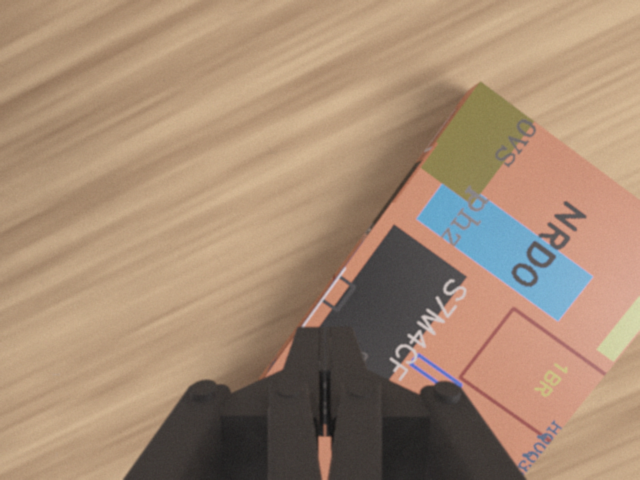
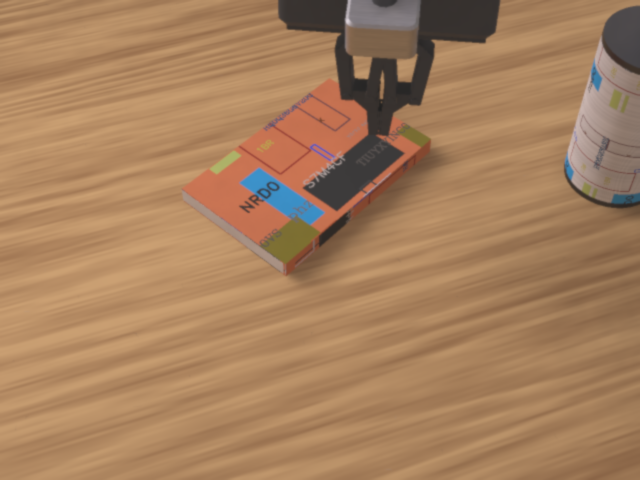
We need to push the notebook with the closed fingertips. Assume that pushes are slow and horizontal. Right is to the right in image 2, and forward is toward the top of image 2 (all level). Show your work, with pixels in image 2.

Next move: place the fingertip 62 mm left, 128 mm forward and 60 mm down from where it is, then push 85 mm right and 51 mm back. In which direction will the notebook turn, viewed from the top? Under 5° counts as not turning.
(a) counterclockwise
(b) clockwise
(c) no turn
Center of mass: (309, 169)
Path: (290, 70) to (402, 115)
Looking along the push, its line passes 85 mm left of the center of mass.
Pushing on the left turns it clockwise.
Answer: b
